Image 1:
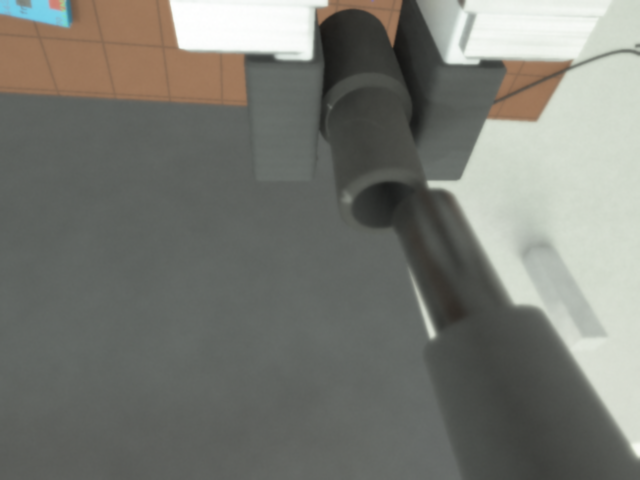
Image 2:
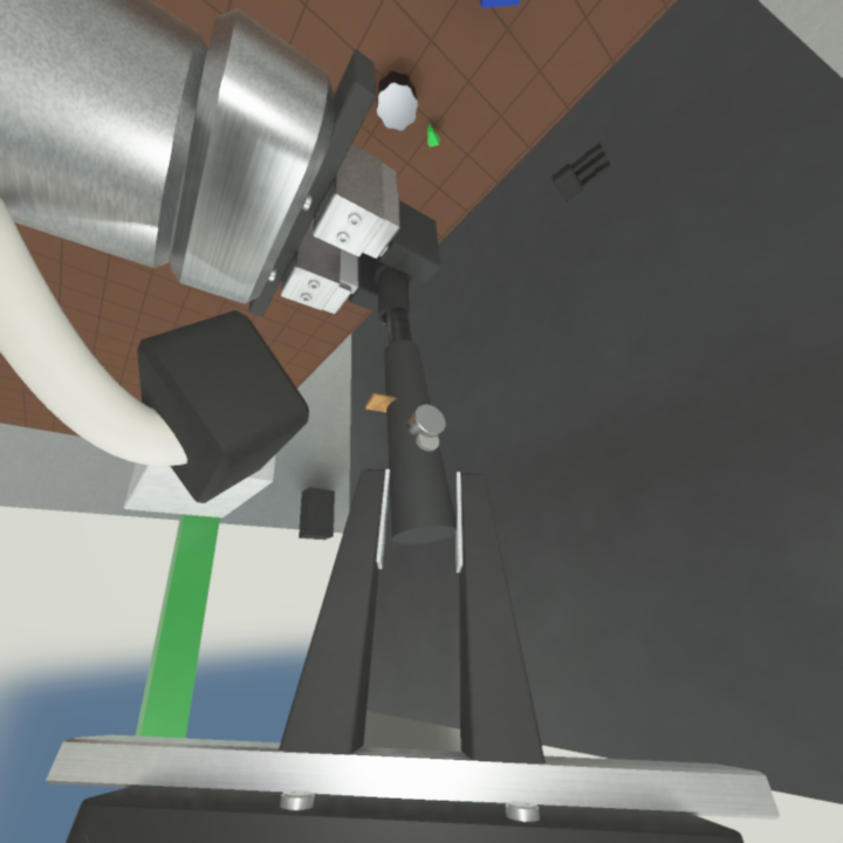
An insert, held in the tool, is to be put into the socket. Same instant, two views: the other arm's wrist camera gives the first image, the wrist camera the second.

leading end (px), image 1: (423, 211)
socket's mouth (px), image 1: (384, 206)
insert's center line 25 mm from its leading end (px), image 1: (521, 420)
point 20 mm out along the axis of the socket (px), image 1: (417, 353)
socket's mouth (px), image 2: (393, 317)
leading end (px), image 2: (397, 315)
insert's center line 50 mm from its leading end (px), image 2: (412, 439)
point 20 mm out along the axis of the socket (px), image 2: (394, 364)
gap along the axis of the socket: 2.2 mm
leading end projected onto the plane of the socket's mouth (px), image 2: (396, 310)
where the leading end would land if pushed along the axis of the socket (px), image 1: (419, 198)

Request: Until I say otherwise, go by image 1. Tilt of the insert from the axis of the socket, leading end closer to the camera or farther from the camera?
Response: closer

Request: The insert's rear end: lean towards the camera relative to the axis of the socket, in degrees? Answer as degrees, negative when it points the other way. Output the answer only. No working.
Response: -3

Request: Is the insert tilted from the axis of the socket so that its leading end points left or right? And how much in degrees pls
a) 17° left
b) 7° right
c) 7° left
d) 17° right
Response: c
